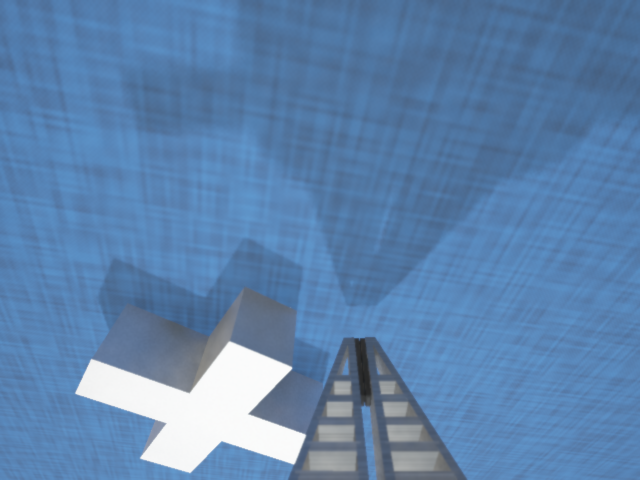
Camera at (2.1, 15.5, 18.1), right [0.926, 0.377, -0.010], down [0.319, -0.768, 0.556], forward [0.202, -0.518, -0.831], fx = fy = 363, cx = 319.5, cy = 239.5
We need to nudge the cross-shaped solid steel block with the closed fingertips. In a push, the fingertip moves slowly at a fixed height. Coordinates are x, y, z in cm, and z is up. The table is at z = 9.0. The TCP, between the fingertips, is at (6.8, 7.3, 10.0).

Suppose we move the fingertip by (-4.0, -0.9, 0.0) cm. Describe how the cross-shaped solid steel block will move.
It slides, and turns counterclockwise by about 30° (seen from above).
